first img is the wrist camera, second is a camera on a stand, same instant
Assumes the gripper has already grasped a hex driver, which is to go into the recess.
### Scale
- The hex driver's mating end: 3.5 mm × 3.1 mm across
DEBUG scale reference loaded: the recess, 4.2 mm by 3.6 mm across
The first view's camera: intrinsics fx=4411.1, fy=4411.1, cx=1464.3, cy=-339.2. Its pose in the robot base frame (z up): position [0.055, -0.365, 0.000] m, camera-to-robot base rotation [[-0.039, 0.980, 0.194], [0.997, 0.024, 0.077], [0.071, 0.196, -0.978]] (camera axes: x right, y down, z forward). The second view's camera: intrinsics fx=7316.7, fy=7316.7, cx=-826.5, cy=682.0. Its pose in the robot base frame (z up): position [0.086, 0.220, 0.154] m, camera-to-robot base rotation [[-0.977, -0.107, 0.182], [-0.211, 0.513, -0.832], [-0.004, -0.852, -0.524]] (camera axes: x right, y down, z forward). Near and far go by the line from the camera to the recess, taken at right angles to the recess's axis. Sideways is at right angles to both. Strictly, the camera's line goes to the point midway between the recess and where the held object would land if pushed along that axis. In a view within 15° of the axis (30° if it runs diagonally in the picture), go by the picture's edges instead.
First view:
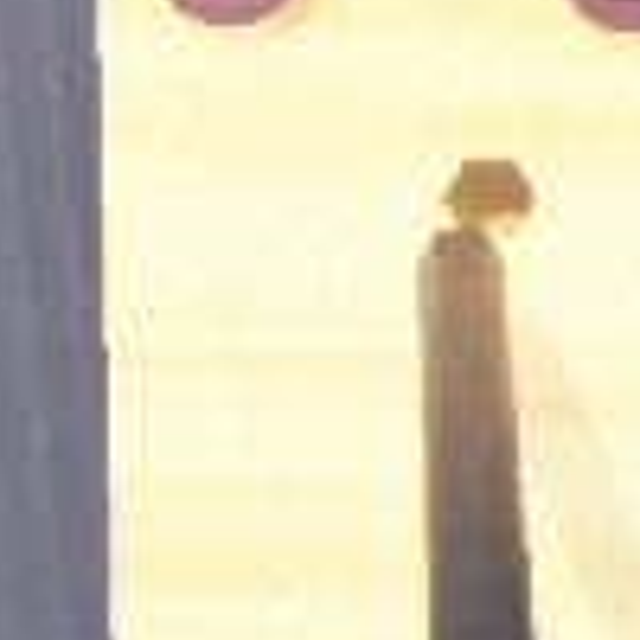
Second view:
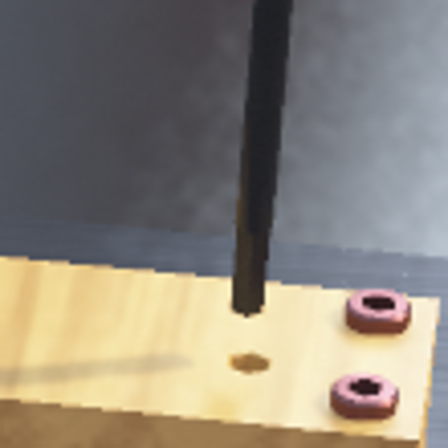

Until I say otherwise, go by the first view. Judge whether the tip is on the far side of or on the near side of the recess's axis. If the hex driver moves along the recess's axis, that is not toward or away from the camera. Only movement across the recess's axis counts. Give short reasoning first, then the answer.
The first view: tip at [459, 259], recess at [490, 202]
The second view: tip at [246, 307], recess at [249, 362]
Let g be the gap along the axis, d the offset away from the first view's camera, and s the offset to the right in the first view
s ≈ -0.2 mm
In the first view it looks 2.6 mm out along the axis: 0.34 g + 0.94 d = 2.6
In the second view it looks 5.1 mm out along the axis: 0.88 g + 0.21 d - 0.43 s = 5.1
Solving: g = 5.5 mm, d = 0.8 mm
Answer: Far side
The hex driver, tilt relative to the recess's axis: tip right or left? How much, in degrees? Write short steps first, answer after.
Tip at [459, 259]
30 mm back along its center line: [475, 529]
If it were straight, that would be at [328, 542]
The difference has a component of 128.1 px right
At about 28.95 px/mm, that's 128.1 / 28.95 = 4.4 mm
Its tail end leans asin(4.4 / 30) = 8° that way, so its tip points left
Answer: 8° left
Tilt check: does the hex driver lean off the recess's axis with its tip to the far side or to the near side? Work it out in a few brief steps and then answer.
Tip at [459, 259]
30 mm back along its center line: [475, 529]
If it were straight, that would be at [328, 542]
The difference has a component of 62.8 px to the near side
At about 27.16 px/mm, that's 62.8 / 27.16 = 2.3 mm
Its tail end leans asin(2.3 / 30) = 4° that way, so its tip points to the far side
Answer: Far side
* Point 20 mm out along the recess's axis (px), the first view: [414, 367]
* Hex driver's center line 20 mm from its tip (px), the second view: [261, 136]
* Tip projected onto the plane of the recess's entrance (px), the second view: [242, 359]
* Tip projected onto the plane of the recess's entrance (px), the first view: [479, 216]
